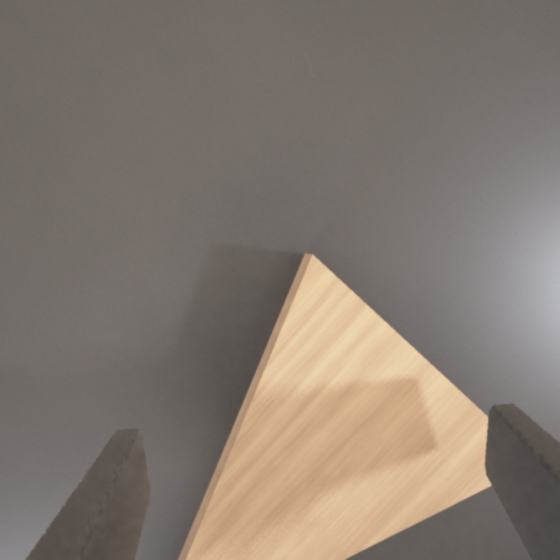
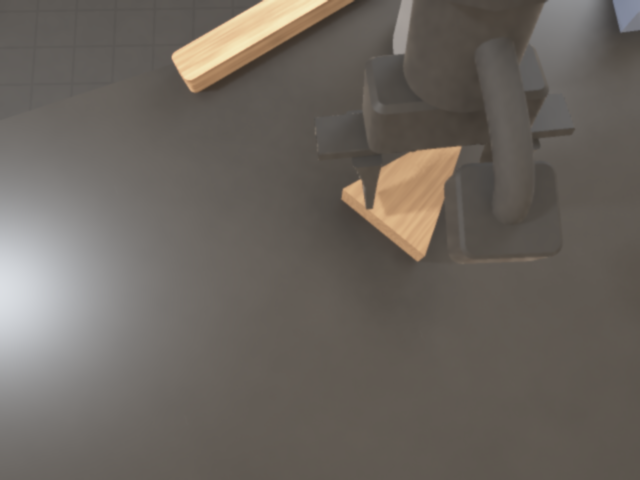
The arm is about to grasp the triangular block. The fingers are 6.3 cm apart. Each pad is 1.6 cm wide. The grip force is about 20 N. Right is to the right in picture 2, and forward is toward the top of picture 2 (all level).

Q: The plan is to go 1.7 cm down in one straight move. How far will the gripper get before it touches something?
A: About 1.1 cm
